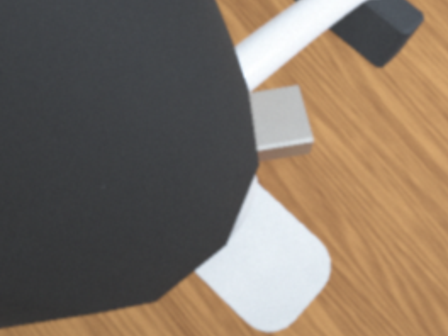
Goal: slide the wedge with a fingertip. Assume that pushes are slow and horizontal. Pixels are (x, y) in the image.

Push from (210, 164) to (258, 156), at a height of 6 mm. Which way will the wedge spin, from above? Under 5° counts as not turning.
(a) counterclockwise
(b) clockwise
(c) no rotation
a
